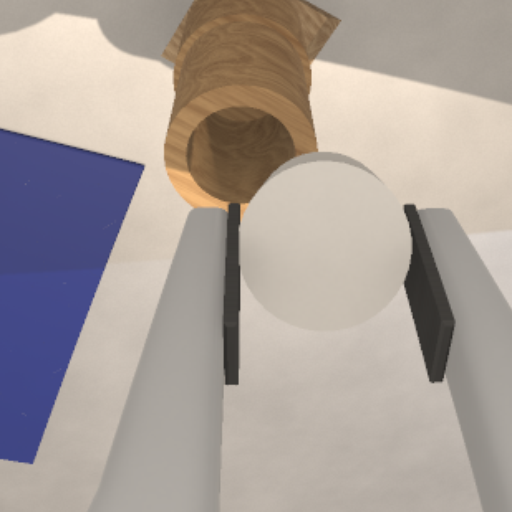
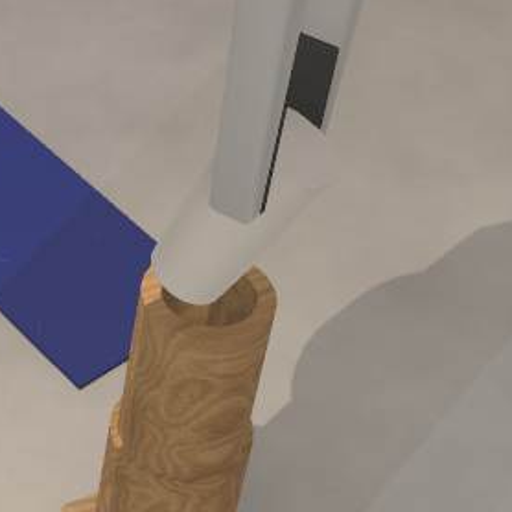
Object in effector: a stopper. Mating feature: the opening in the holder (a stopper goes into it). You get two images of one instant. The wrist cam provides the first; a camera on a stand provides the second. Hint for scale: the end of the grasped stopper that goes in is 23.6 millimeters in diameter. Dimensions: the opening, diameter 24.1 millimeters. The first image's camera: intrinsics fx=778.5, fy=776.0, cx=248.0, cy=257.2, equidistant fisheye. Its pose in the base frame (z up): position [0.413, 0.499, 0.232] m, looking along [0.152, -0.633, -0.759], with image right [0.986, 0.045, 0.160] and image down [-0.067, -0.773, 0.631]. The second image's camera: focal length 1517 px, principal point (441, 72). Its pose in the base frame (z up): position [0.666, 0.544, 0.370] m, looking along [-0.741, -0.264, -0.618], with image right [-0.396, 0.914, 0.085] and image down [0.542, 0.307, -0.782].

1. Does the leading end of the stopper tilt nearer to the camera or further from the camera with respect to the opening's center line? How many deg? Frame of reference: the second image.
further, 3°
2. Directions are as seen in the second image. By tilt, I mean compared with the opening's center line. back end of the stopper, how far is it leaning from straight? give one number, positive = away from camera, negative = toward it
-3°
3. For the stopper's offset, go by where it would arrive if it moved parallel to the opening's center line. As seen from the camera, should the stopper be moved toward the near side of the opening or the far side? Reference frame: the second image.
far
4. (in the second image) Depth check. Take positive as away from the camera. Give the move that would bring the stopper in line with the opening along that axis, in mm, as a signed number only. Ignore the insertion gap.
+15.1
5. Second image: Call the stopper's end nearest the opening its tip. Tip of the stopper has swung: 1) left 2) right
1
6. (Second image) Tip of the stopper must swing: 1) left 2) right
2
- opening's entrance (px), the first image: (240, 156)
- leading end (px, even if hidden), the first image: (321, 199)
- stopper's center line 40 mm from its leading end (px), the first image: (324, 239)
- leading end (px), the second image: (187, 272)
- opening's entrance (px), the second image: (209, 293)
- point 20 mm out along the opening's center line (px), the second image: (222, 231)
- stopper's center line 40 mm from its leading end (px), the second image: (276, 161)
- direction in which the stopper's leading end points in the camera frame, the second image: [-0.57, 0.67, 0.47]
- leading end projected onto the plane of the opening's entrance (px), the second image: (176, 329)
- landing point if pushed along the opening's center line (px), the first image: (315, 158)
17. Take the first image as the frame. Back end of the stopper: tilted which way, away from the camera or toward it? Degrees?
Toward the camera, 21°
